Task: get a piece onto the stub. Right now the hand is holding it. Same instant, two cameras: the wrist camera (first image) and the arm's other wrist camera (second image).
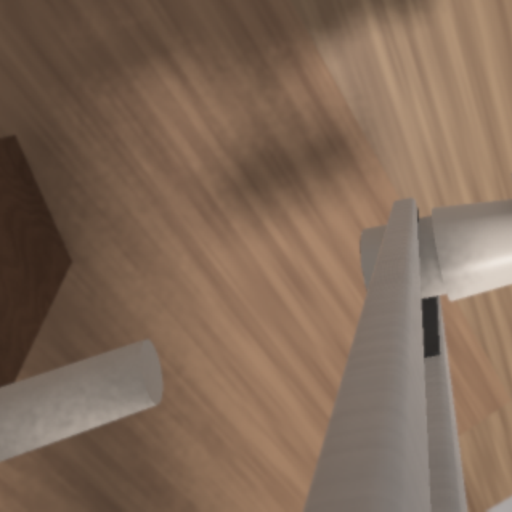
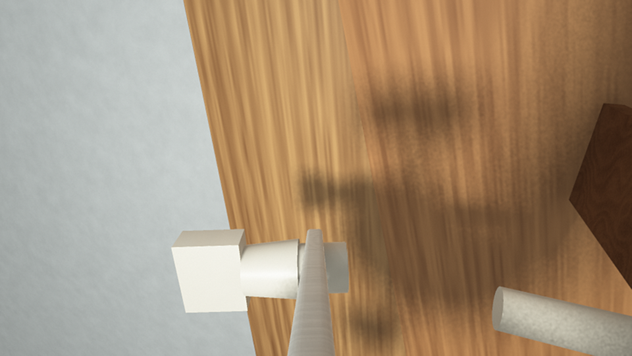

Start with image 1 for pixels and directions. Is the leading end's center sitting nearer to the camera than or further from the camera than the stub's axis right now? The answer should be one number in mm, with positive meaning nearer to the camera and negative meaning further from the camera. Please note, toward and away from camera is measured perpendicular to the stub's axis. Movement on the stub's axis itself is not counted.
-3.3
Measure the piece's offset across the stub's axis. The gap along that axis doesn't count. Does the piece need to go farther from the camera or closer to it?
Closer to the camera, by 3.3 mm.
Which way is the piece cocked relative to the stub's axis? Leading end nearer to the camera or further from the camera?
further
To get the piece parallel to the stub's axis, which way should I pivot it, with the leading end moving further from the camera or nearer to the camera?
nearer
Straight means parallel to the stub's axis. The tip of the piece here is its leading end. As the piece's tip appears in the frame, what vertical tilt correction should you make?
Tip tilted down
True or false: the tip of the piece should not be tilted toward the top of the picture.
True
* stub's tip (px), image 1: [152, 371]
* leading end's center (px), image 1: [370, 267]
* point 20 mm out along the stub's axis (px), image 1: [250, 337]
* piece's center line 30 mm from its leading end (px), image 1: [495, 243]
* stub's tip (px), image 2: [497, 307]
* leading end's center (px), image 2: [346, 266]
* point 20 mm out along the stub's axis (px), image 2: [430, 291]
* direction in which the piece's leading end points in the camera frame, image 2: [1.00, -0.03, -0.01]
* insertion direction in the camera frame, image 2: [0.95, 0.16, -0.28]
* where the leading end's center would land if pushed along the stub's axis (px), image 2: [493, 301]
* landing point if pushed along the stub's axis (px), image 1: [151, 340]
